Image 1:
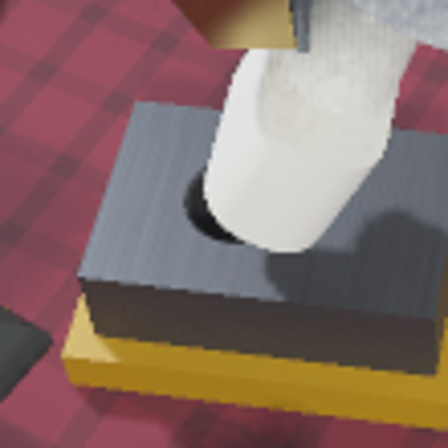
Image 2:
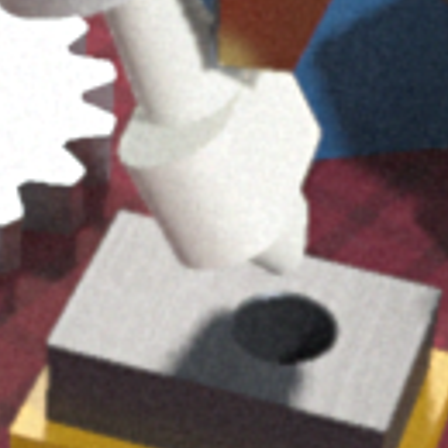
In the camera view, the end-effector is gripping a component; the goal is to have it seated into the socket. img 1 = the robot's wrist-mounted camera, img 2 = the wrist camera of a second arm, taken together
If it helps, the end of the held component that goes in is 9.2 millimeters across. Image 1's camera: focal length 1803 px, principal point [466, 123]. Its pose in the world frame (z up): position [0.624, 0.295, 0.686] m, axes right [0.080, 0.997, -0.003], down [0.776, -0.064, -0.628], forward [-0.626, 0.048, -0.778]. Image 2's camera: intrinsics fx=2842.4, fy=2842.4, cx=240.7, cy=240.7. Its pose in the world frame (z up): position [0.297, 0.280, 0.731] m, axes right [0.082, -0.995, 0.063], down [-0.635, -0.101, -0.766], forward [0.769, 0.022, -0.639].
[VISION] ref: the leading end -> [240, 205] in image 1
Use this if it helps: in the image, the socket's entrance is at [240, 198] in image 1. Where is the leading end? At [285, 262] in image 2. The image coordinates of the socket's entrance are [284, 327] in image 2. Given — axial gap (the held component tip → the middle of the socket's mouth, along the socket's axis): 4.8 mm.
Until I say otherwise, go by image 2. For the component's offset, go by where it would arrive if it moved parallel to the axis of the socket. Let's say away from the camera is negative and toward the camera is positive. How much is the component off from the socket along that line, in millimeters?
-4.6 mm
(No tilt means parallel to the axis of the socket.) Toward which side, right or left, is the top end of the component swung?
left
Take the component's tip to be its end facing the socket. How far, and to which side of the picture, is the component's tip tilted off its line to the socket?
27° to the right
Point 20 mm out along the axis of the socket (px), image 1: [218, 69]
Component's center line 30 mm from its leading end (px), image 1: [369, 17]
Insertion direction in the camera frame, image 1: [0.00, 0.63, 0.78]
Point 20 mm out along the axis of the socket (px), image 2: [299, 174]
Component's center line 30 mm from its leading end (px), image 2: [164, 34]
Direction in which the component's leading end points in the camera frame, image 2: [0.40, 0.74, 0.54]
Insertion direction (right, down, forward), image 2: [-0.06, 0.77, 0.64]
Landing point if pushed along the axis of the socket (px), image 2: [282, 297]
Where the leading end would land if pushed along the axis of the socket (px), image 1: [245, 234]
